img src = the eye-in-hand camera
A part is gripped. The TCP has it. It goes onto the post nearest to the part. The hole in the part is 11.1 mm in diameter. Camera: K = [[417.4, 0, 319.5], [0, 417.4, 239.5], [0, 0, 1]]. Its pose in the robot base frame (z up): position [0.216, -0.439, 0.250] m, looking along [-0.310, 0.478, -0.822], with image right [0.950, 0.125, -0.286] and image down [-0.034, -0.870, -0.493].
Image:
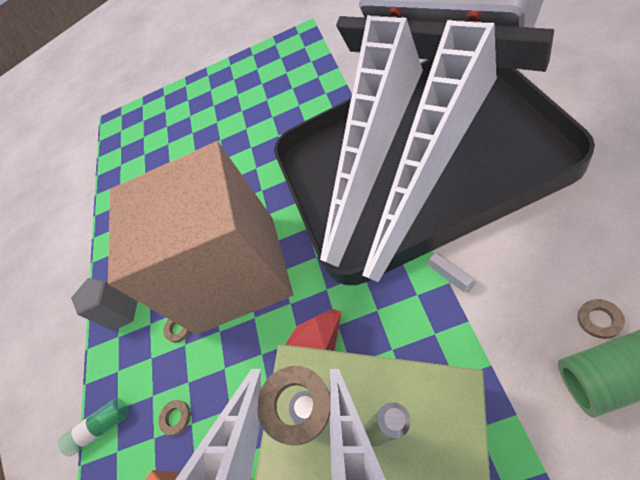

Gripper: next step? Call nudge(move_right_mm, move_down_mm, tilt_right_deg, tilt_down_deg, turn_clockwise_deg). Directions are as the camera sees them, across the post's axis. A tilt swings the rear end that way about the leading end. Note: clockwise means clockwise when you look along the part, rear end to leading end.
nudge(2.3, -1.0, 6, 0, 0)
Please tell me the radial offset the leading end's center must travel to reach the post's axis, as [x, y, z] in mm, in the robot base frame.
[2.0, 1.3, -0.6]
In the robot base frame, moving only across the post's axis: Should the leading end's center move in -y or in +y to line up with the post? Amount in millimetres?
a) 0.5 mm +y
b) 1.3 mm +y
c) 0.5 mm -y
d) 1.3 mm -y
b
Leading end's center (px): [295, 405]
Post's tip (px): [304, 407]
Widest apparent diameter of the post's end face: 22 px
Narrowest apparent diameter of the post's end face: 21 px
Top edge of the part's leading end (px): [296, 368]
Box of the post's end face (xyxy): [294, 396, 315, 418]
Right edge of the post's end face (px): [315, 407]
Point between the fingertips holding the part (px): [295, 390]
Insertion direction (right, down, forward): [0.00, 0.48, 0.88]
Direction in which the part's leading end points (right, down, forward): [0.11, 0.48, 0.87]
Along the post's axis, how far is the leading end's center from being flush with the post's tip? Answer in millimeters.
Unclear from nearly end-on: about 8 to 23 mm. A look from the side would settle it.
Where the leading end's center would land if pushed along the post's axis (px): [297, 410]
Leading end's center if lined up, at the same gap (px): [303, 401]
